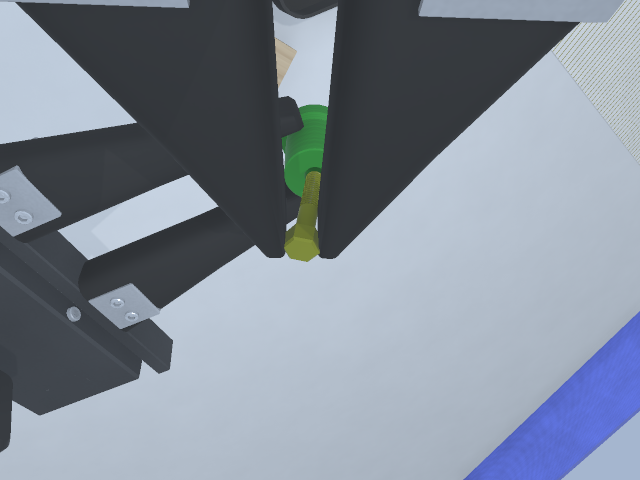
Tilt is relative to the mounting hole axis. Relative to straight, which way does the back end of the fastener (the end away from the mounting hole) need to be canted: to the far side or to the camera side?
Camera side

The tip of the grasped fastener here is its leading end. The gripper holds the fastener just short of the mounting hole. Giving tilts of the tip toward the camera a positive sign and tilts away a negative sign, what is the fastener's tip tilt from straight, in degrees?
+4°

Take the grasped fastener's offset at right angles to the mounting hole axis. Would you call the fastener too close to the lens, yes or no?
Yes

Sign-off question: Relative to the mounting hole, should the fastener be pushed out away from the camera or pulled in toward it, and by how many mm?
Out away from the camera, 1.3 mm

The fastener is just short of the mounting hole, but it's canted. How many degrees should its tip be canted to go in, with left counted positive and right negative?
+8°

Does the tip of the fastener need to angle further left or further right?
Further left
